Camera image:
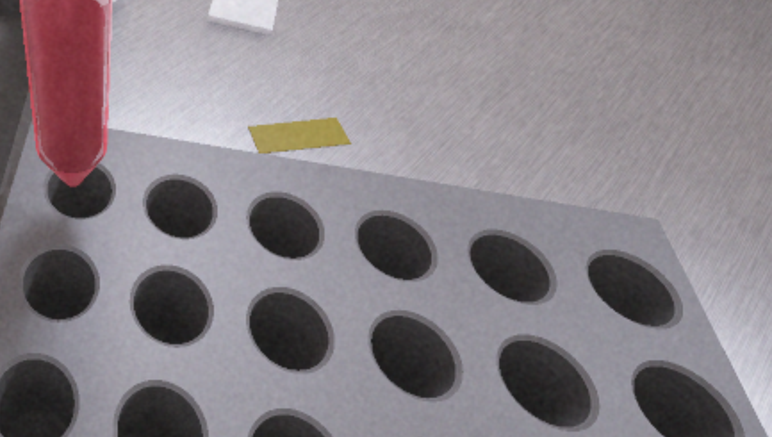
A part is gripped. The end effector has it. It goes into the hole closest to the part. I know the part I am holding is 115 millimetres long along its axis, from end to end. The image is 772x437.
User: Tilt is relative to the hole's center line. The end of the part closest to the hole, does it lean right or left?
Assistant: It leans right.

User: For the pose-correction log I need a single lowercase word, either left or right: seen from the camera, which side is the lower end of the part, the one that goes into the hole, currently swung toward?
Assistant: right

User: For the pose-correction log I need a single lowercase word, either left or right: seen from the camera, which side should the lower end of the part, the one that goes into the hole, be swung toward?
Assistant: left

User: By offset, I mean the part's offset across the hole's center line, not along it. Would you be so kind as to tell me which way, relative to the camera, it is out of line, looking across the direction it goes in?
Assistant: Toward the camera

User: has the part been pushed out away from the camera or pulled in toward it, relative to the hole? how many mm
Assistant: pulled in toward the camera, 6 mm

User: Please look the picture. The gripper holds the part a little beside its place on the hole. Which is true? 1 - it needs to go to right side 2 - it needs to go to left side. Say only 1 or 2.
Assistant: 1
